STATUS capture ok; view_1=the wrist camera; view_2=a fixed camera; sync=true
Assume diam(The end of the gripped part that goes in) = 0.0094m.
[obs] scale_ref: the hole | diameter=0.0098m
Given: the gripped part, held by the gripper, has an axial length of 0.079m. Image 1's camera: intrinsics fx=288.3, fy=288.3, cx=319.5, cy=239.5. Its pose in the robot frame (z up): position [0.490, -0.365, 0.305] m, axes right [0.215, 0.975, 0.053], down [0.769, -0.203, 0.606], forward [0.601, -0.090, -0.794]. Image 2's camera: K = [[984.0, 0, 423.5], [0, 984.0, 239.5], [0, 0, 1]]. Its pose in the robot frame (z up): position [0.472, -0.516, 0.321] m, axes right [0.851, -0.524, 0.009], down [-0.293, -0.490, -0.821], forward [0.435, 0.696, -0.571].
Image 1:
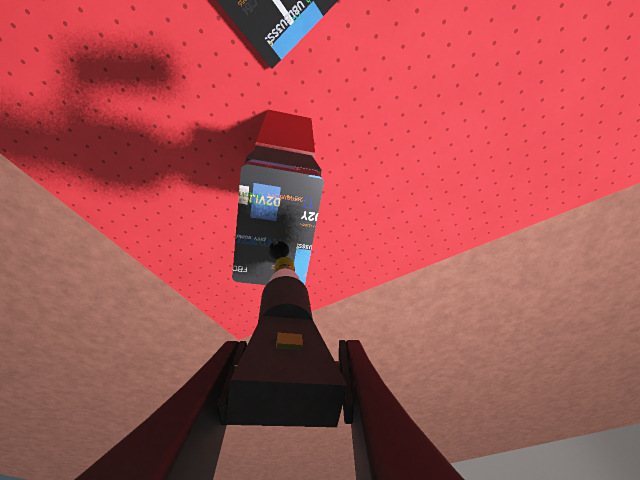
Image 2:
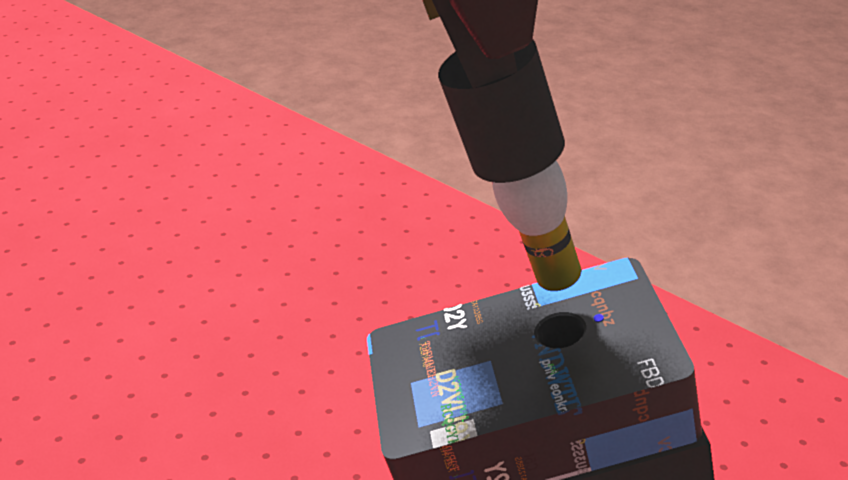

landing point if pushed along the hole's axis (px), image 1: (285, 255)
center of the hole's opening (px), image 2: (560, 329)

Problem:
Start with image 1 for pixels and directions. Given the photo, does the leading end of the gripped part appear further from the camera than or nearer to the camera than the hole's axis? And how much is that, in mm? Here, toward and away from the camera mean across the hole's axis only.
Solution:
further, 2.9 mm

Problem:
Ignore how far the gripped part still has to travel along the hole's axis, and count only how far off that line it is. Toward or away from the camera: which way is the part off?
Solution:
Away from the camera
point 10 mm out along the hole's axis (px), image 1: (278, 259)
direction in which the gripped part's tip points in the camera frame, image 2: [0.33, 0.75, 0.57]
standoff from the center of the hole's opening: 10.8 mm

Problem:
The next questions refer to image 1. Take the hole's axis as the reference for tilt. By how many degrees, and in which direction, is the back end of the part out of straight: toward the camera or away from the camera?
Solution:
5°, toward the camera

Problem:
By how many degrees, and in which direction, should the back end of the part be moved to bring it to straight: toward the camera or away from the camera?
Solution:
5°, away from the camera
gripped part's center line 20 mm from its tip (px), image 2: (533, 199)
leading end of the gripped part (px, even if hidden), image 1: (284, 265)
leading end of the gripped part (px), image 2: (559, 276)

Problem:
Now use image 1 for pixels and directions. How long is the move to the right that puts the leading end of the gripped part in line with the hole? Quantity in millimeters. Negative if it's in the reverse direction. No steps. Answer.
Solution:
-3.3

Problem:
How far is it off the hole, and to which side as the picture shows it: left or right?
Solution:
3.3 mm to the right
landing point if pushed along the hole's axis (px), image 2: (568, 315)
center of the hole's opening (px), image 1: (278, 250)

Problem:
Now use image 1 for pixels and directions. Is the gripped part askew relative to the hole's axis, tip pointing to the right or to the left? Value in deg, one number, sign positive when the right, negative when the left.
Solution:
-1

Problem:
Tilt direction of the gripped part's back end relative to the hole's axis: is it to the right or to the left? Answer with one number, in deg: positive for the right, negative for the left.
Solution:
1
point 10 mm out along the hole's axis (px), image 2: (551, 293)
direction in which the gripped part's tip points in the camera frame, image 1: [-0.12, -0.31, 0.94]
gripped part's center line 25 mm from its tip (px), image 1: (285, 290)
